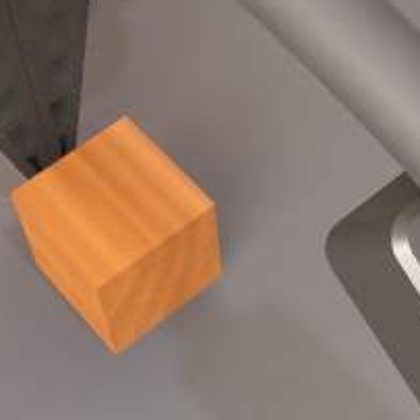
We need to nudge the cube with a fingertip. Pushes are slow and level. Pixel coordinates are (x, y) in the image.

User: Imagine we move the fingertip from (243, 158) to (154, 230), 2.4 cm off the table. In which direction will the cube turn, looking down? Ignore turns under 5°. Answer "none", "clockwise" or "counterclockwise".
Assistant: clockwise
